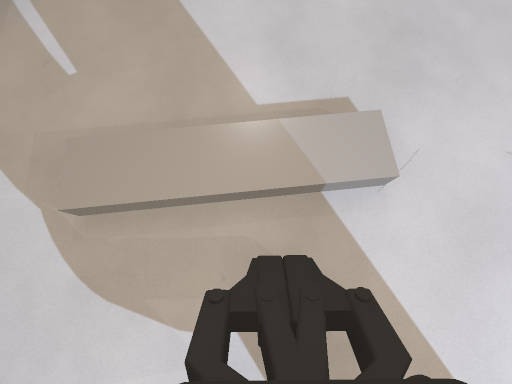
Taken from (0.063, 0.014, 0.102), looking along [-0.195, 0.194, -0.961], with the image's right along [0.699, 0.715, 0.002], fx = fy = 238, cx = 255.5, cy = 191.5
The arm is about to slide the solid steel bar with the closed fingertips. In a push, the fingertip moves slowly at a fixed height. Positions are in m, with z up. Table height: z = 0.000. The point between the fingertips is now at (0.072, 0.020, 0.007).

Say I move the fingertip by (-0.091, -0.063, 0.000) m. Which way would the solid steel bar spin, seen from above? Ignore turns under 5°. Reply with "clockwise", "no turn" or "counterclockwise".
no turn
